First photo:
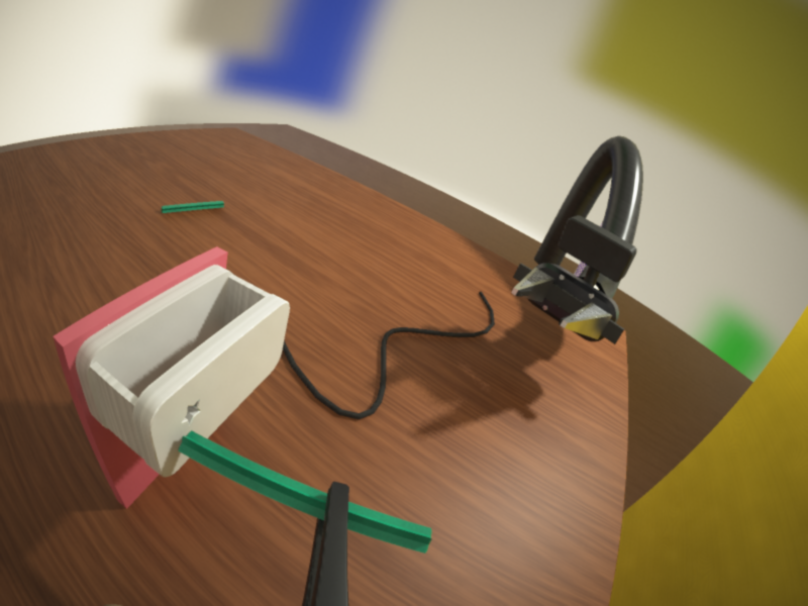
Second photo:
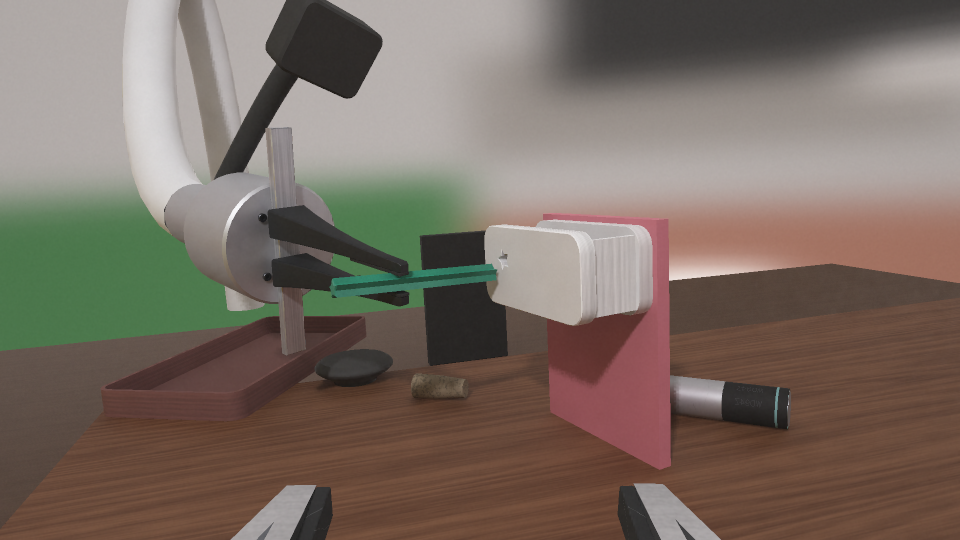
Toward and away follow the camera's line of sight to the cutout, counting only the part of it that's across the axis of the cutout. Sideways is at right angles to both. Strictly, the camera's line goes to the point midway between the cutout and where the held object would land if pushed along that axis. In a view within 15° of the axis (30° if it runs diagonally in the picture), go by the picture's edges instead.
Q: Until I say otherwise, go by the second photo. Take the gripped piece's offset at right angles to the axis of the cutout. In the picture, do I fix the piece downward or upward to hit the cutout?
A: Fix it upward in the picture.
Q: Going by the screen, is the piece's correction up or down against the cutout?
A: The correction is up on the screen.
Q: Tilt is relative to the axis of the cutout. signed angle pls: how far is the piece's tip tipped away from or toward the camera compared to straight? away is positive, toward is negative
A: +6°
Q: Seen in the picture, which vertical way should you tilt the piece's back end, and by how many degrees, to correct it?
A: Down, 2°
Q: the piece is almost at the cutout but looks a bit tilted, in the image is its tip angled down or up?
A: its tip is angled down.
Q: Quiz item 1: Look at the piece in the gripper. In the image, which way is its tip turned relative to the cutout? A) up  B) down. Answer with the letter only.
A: B
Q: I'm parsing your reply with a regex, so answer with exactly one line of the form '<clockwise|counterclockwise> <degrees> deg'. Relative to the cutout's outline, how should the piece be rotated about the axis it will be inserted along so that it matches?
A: counterclockwise 8 deg
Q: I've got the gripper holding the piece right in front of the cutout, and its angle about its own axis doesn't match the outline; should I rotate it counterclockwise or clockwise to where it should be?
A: Rotate it 8° counterclockwise.
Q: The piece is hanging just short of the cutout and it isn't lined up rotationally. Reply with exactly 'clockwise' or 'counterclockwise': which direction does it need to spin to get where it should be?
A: counterclockwise
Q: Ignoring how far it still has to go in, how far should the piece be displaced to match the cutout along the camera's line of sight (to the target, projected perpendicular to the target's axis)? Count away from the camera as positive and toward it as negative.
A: -8 mm
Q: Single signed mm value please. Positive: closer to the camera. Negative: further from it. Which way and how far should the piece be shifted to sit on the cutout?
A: 8
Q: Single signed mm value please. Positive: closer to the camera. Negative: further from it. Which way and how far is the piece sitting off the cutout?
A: -8
